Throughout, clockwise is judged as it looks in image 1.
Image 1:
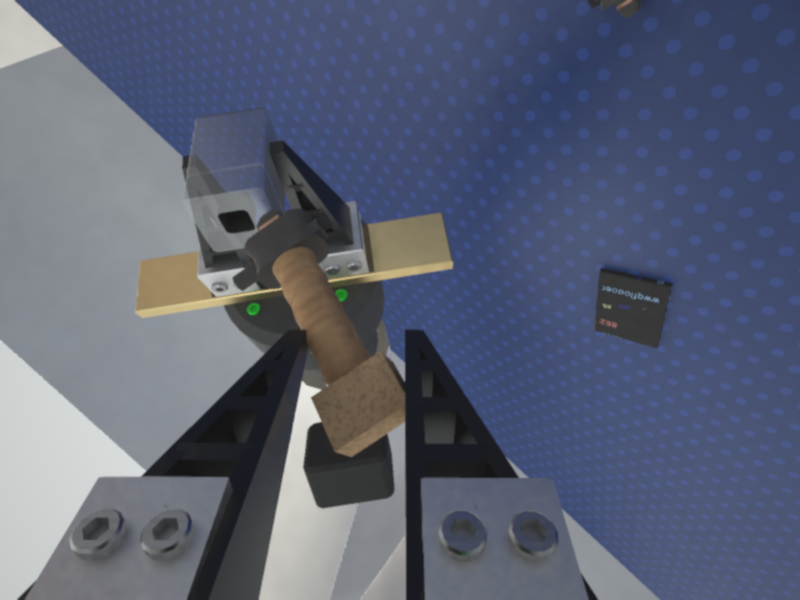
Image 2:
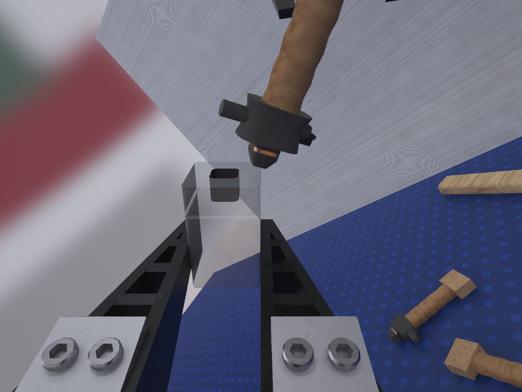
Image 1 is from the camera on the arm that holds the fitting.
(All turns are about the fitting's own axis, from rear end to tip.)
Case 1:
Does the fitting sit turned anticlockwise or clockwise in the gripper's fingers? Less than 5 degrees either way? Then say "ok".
anticlockwise
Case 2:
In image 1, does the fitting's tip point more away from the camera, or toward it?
away
